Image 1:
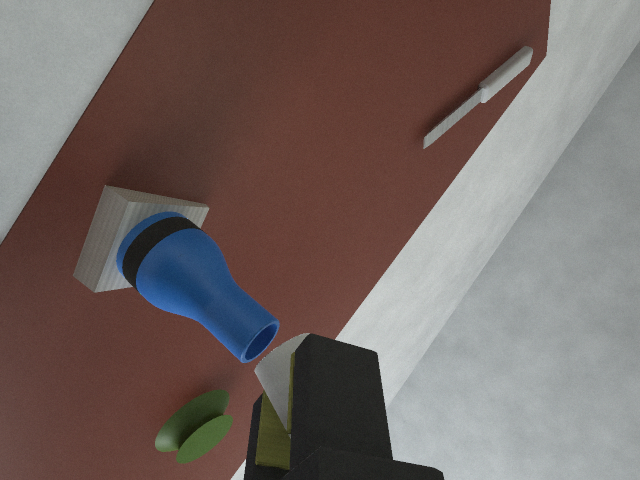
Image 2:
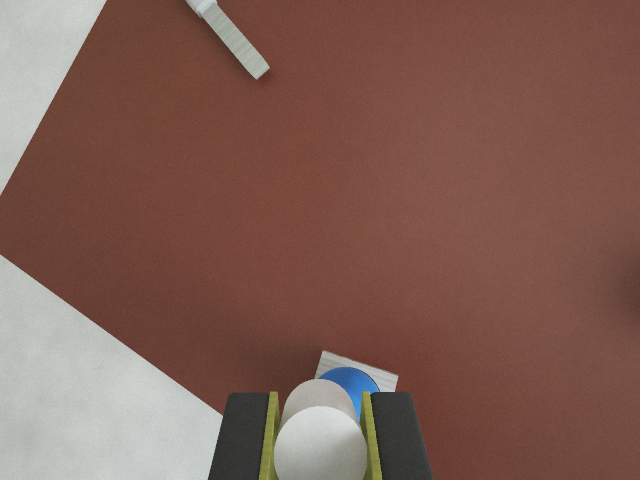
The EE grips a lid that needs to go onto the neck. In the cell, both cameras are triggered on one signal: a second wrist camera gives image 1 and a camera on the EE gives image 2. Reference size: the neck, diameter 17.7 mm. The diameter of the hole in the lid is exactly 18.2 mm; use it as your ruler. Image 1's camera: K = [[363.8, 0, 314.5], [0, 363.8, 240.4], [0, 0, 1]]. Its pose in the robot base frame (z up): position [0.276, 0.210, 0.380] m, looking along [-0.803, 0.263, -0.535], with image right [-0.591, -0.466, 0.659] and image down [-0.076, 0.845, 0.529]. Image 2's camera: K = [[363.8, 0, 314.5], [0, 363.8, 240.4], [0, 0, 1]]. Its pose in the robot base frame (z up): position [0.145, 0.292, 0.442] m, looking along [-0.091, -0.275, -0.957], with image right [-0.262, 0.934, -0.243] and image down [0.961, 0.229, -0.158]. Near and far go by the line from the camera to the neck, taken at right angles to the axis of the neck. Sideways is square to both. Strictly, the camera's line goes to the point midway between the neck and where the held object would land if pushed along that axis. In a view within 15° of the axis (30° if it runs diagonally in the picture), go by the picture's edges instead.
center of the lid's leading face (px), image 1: (283, 352)
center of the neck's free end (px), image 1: (261, 341)
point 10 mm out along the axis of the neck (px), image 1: (283, 361)
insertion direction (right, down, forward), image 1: [-0.76, -0.53, 0.37]
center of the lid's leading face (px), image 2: (319, 415)
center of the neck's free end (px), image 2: (329, 417)
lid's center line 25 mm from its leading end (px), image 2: (320, 454)
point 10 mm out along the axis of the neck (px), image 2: (323, 421)
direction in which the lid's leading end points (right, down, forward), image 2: [0.00, 0.13, 0.99]
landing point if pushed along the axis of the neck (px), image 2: (323, 413)
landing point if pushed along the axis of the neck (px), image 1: (265, 336)
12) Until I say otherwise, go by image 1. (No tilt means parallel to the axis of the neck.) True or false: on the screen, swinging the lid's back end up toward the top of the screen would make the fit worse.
False
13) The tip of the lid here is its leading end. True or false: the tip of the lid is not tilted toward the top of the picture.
False
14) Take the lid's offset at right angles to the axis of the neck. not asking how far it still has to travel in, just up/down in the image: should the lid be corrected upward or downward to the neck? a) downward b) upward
a
